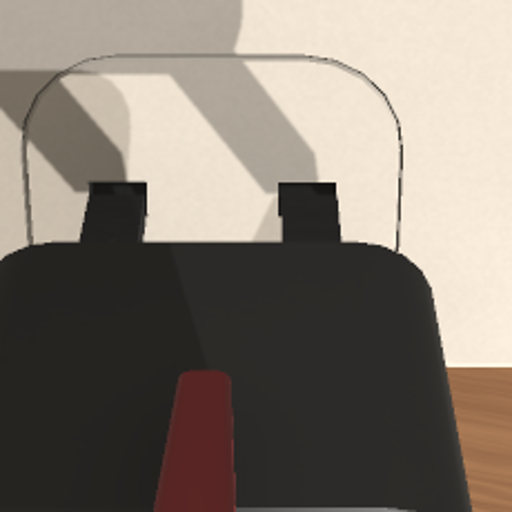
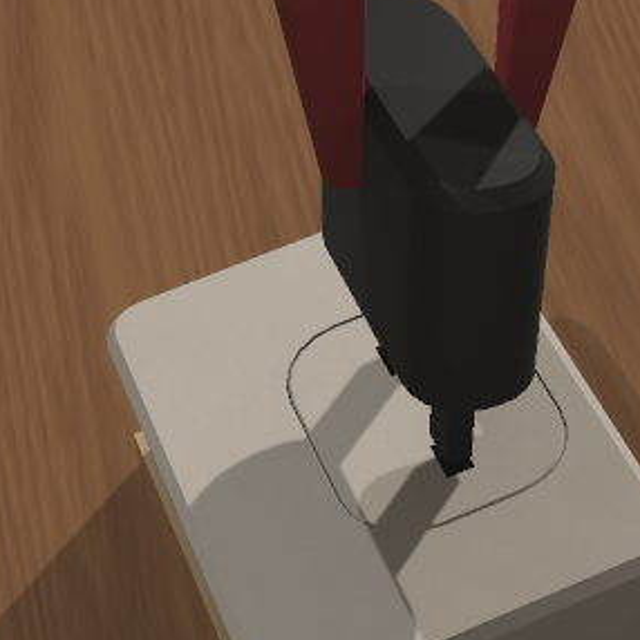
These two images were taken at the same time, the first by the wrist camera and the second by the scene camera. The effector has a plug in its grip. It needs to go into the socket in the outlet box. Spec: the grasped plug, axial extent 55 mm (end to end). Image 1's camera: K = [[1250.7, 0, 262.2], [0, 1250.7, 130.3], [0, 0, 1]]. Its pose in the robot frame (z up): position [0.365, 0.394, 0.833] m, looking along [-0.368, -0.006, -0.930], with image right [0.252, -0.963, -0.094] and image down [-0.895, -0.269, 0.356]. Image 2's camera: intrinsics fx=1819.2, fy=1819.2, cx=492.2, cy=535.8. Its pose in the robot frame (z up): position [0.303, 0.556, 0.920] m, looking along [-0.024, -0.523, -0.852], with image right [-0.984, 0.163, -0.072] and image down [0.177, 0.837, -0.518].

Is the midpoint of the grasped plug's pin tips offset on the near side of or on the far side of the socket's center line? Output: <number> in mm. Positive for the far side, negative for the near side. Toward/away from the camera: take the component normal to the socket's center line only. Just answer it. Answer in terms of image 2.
0.2
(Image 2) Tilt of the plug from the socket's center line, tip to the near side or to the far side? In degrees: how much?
2° to the near side
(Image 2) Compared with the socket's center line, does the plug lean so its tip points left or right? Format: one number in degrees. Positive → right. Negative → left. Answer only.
-10
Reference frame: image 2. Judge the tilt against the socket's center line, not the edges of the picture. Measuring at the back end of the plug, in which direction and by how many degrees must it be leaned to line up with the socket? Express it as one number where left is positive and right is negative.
+10°
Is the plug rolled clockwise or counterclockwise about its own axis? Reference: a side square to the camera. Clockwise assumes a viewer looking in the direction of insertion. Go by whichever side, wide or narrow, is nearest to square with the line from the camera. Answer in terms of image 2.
Counterclockwise
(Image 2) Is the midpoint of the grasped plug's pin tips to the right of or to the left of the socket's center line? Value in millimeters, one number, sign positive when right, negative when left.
0.0
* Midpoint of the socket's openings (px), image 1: (212, 199)
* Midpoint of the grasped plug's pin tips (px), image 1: (213, 206)
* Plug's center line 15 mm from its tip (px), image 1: (208, 288)
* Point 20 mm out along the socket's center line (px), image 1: (204, 280)
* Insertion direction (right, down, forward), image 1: [0.00, -0.36, 0.93]
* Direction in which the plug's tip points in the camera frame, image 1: [0.00, -0.52, 0.85]
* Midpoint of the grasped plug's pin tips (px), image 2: (421, 396)
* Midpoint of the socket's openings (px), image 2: (423, 405)
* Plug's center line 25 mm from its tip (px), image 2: (426, 267)
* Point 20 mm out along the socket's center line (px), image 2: (403, 313)
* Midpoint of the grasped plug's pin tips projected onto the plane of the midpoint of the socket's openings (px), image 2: (423, 404)
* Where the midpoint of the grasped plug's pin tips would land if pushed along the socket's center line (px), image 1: (214, 199)
